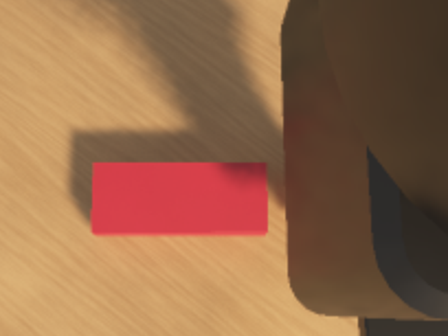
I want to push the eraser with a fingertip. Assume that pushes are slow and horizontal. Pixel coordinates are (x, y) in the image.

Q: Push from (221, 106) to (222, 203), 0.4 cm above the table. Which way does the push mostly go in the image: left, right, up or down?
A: down

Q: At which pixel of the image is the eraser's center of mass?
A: (180, 200)

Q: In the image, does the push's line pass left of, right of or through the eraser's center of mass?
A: Right of it

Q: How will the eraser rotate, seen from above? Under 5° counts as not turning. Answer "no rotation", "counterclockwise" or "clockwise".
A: clockwise
